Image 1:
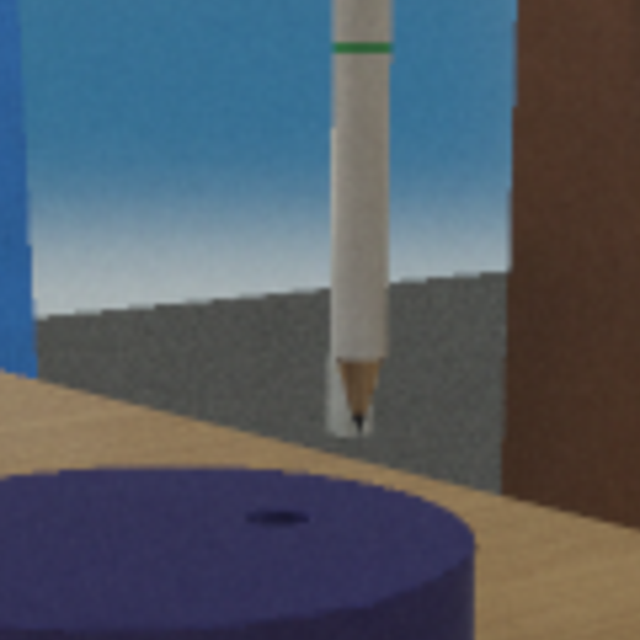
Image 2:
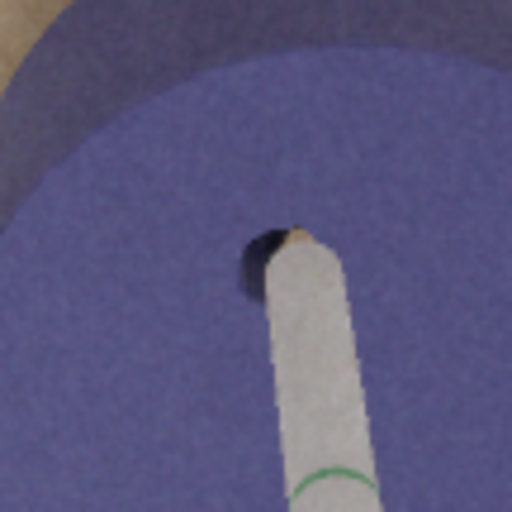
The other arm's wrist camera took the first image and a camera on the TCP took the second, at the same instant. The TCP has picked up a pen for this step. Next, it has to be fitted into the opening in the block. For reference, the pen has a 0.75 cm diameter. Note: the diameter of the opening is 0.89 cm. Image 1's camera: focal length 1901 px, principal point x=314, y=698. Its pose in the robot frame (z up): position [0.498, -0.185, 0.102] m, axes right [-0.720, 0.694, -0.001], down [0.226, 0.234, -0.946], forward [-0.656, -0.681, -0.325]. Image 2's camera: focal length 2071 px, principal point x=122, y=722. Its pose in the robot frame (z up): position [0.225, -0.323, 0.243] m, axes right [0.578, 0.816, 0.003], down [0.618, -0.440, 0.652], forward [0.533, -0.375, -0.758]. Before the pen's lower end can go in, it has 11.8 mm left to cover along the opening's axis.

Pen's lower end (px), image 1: x=358, y=430
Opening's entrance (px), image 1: x=279, y=516
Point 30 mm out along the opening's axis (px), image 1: x=277, y=295
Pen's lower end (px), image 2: x=297, y=227
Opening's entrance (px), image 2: x=279, y=268
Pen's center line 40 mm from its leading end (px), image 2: x=326, y=448
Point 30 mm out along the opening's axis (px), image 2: x=297, y=420
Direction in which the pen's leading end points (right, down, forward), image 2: [0.00, -0.65, 0.76]
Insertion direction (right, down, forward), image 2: [0.00, -0.65, 0.76]
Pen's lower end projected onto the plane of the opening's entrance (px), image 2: x=289, y=174
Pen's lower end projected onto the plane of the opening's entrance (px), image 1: x=358, y=514
